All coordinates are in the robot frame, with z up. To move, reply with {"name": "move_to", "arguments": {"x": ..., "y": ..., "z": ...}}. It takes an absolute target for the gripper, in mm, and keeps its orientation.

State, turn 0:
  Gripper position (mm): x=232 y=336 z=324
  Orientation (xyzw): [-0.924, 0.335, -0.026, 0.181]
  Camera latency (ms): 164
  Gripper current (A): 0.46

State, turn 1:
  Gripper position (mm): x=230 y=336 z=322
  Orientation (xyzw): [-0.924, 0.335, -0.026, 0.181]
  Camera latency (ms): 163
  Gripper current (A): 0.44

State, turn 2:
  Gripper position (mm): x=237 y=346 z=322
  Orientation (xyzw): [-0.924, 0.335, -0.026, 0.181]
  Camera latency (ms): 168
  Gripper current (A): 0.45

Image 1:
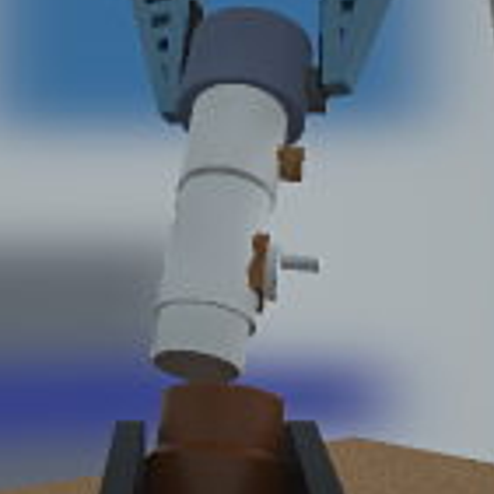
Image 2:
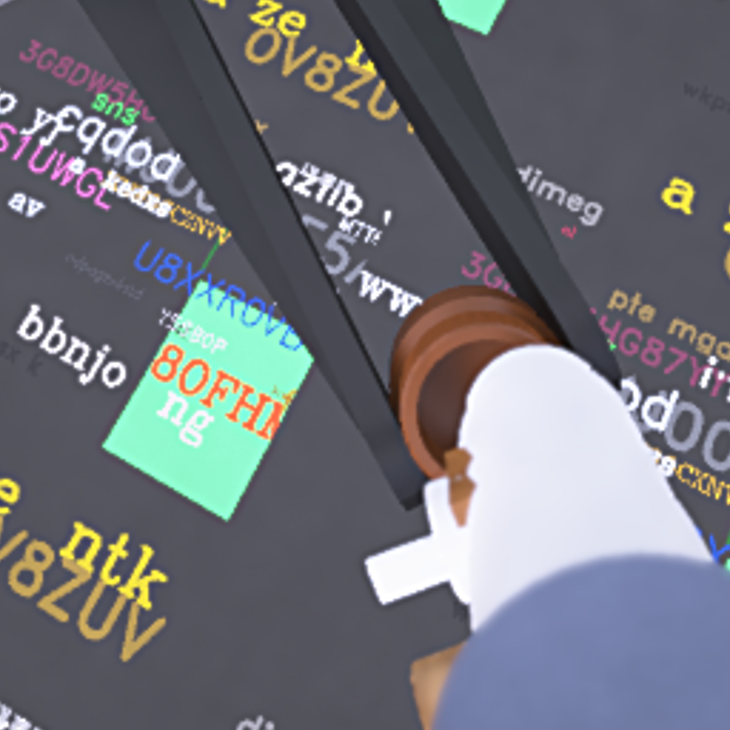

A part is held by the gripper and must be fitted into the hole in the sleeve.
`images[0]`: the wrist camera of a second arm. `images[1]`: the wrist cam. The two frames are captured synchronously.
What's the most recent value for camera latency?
168 ms

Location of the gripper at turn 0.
x=232 y=336 z=324
